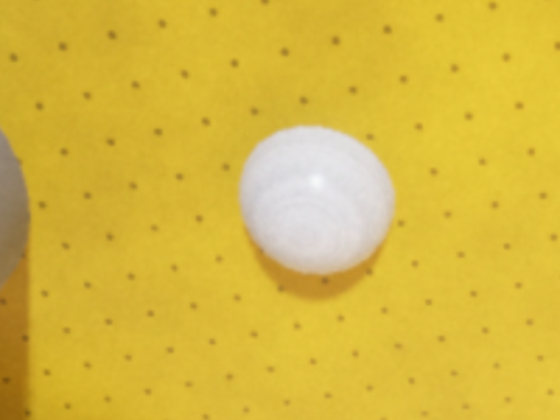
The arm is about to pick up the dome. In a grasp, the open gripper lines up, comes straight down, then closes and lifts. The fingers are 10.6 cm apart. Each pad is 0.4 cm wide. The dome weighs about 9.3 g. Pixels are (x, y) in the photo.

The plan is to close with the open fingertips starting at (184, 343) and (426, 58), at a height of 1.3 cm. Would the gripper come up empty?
Yes
